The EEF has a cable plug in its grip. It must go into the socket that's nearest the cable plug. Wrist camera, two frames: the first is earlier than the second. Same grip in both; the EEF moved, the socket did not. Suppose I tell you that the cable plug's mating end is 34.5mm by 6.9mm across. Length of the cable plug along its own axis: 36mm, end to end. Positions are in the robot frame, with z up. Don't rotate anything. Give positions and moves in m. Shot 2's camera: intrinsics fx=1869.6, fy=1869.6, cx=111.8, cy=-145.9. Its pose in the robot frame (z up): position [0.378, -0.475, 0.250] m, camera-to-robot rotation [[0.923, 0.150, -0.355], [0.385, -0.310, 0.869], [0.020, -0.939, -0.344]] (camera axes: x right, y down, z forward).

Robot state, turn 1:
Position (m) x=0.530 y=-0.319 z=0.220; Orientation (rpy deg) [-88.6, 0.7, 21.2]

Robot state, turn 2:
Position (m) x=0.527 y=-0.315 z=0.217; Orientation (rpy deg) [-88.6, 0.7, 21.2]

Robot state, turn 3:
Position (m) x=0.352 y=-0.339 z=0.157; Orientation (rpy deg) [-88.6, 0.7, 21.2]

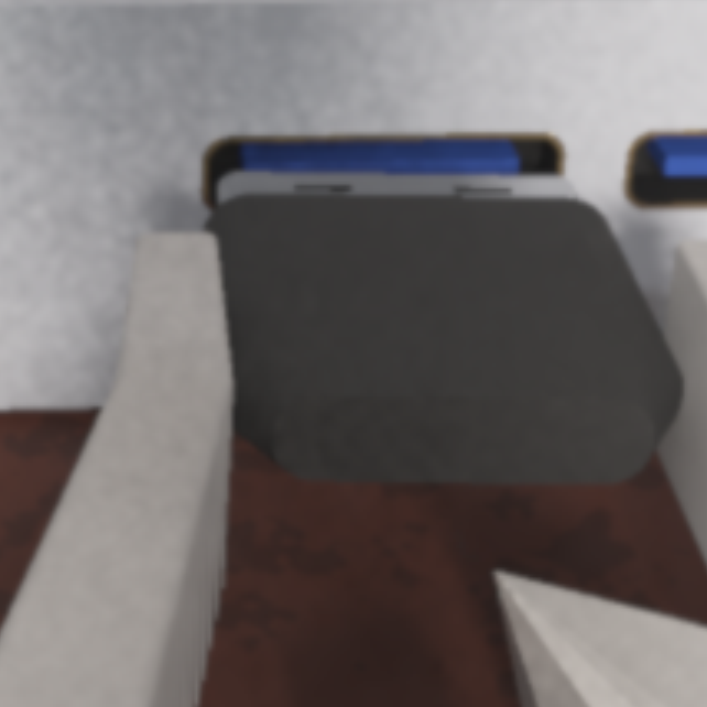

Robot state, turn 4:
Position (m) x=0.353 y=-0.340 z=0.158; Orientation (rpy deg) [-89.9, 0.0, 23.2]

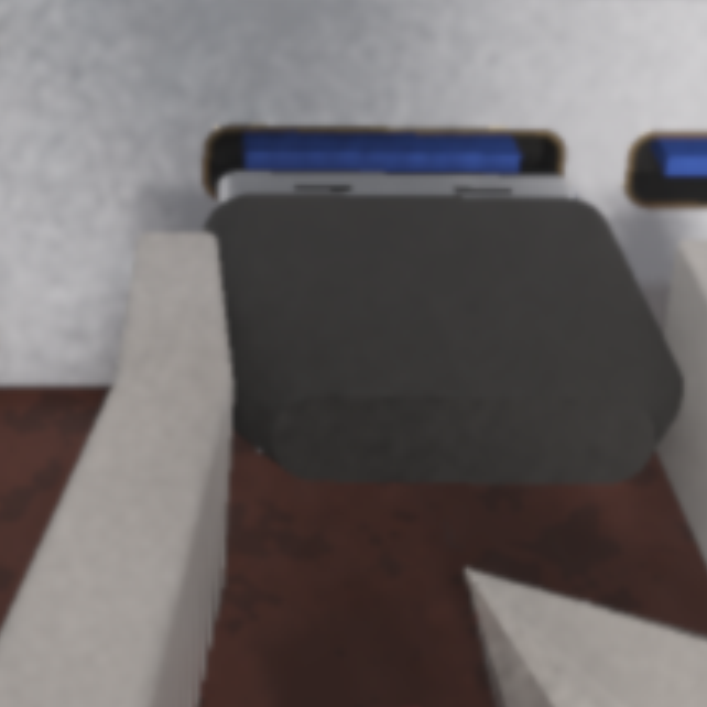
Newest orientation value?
[-89.9, 0.0, 23.2]
